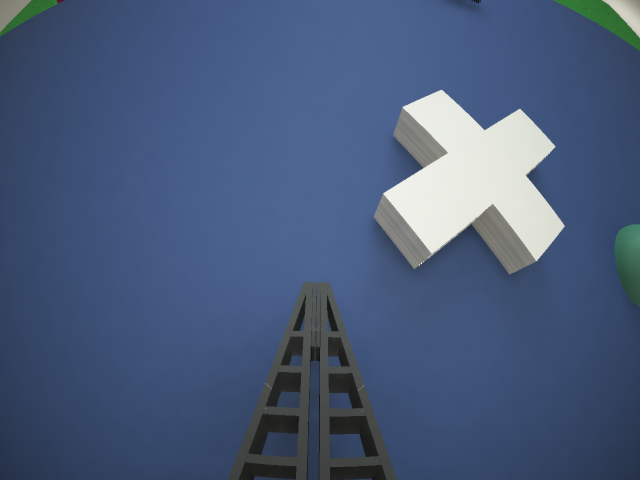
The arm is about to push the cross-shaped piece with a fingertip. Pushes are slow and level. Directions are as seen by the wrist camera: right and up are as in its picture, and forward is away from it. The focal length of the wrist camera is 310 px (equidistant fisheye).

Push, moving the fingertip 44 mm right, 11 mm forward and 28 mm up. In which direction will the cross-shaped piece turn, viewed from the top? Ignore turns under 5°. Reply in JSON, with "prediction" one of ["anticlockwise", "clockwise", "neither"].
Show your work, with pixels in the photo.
The push goes from (316, 290) to (423, 215).
In the photo, it goes mostly right.
The center of mass is at (479, 176).
The push's line passes through the center of mass.
Pushing right, through the center of mass, slides it with almost no turn.
Answer: {"prediction": "neither"}
